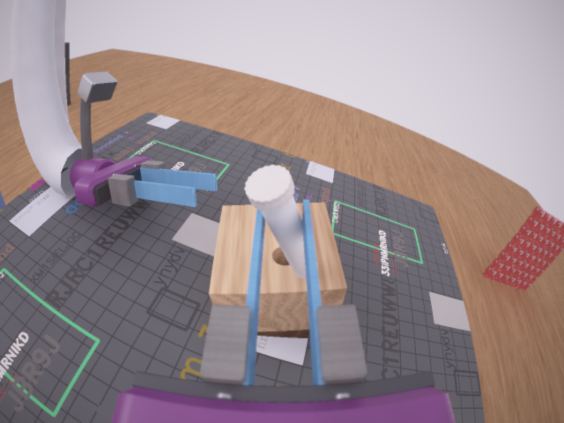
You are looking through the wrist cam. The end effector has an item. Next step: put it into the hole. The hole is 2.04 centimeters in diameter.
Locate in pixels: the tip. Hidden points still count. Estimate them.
(305, 268)
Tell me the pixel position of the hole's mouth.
(285, 255)
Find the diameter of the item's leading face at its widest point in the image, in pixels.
22 px
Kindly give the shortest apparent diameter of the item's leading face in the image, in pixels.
19 px
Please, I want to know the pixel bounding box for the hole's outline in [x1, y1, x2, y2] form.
[272, 246, 298, 265]
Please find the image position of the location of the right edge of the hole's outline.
(298, 256)
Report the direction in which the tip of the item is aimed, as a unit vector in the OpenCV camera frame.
[0.25, 0.60, 0.76]
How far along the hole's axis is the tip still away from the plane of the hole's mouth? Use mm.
4.7 mm
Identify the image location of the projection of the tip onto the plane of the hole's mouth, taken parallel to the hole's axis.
(305, 272)
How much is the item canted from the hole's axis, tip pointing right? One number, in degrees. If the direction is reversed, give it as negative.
14
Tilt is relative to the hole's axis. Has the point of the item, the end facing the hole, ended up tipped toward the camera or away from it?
Away from it
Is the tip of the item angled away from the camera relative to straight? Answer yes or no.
yes
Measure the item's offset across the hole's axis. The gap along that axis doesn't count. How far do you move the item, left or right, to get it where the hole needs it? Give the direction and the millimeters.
15.8 mm left
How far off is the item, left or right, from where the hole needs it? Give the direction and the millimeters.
15.8 mm right
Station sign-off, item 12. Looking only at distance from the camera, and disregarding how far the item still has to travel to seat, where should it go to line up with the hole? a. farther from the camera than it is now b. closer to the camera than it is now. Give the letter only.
a
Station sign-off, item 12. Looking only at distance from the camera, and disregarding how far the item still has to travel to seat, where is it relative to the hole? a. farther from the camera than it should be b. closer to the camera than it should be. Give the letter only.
b
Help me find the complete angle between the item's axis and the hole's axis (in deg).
20 degrees
